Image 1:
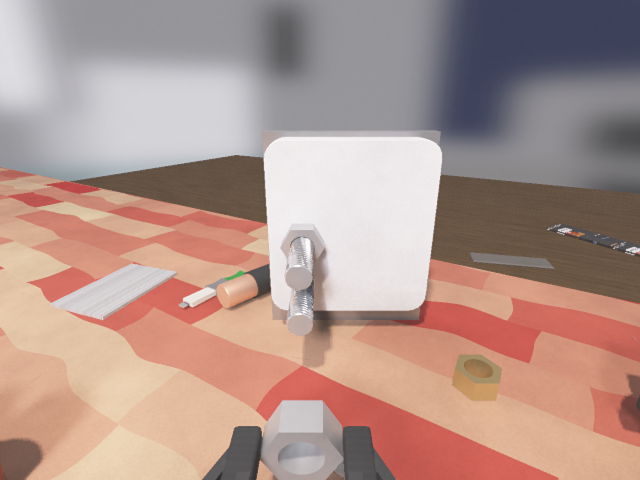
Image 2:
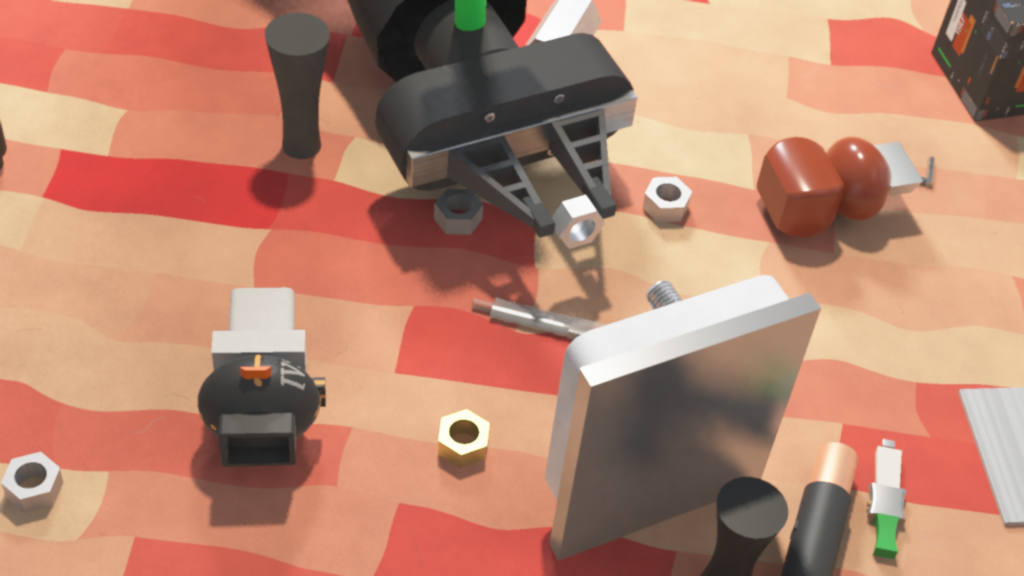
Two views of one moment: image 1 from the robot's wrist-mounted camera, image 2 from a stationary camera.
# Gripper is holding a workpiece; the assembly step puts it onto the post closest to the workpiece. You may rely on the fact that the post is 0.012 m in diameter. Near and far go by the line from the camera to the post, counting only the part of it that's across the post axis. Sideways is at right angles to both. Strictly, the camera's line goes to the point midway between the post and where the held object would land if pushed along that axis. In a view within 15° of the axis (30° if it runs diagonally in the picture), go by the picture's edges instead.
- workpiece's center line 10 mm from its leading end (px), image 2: [572, 214]
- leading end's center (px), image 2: [582, 230]
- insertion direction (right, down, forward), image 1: [0.00, -0.36, 0.93]
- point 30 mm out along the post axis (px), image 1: [295, 374]
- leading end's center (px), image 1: [303, 424]

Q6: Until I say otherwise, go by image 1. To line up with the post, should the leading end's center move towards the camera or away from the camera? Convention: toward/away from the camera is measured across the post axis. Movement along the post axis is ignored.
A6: away

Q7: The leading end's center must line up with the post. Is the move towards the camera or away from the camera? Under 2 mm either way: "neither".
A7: away
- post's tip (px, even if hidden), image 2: [650, 326]

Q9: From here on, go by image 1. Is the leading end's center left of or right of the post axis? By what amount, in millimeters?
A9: right, 4 mm

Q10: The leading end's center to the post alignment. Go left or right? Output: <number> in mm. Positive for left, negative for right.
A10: +4
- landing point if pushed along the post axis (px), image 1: [308, 317]

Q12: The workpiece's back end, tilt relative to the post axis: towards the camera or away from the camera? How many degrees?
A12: away, 2°
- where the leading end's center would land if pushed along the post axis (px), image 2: [642, 322]
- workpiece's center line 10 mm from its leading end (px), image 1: [301, 458]
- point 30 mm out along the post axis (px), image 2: [616, 274]
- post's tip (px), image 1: [299, 325]
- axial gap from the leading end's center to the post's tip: 55 mm
